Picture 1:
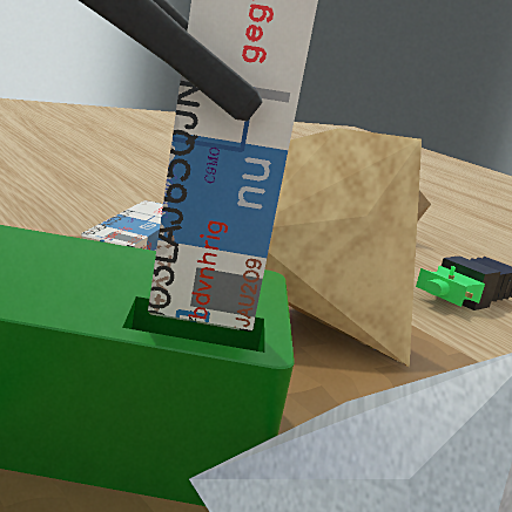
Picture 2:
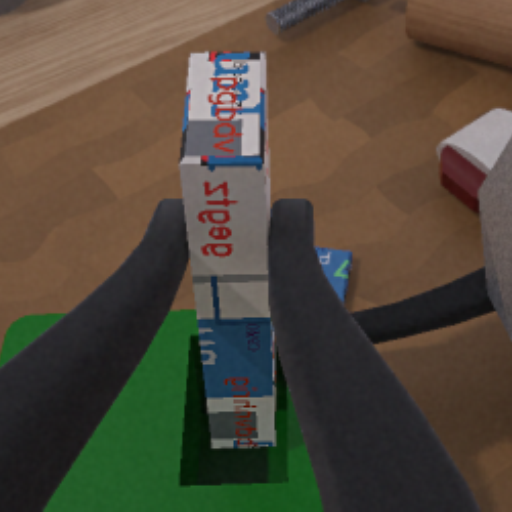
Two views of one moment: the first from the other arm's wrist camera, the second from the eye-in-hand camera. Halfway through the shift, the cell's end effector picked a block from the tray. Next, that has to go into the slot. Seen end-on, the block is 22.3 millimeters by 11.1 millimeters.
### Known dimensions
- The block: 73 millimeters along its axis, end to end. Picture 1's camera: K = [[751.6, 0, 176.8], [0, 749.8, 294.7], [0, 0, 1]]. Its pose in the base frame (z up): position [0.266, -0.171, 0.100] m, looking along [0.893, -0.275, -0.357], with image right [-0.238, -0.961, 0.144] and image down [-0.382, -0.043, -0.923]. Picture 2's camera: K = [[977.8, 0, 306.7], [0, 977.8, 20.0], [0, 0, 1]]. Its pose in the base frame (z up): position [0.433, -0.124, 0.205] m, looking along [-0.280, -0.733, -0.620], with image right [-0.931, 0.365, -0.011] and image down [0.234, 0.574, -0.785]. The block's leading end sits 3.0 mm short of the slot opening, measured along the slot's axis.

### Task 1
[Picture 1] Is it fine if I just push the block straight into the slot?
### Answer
Yes. It's lined up and straight, so push it straight in.
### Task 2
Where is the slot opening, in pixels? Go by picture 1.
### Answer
(196, 322)
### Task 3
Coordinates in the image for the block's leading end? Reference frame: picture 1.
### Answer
(201, 314)
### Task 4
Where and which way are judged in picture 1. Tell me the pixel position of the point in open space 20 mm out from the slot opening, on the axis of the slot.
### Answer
(211, 236)
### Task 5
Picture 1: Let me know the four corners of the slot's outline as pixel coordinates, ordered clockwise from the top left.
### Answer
(136, 296), (264, 318), (265, 352), (122, 327)
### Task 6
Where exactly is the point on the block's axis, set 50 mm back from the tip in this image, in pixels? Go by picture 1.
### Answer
(241, 78)
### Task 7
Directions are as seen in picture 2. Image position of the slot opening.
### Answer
(236, 403)
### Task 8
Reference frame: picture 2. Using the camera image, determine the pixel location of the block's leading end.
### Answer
(245, 391)
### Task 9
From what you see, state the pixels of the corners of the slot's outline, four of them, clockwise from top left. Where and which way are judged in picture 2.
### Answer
(190, 334), (286, 331), (288, 482), (178, 486)
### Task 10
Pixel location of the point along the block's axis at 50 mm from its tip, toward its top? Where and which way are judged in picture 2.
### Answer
(232, 212)
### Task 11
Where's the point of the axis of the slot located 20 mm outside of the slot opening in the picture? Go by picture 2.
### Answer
(229, 341)
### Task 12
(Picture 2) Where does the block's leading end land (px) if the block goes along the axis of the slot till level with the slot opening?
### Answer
(246, 400)
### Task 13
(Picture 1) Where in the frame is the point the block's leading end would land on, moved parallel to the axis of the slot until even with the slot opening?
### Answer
(199, 326)
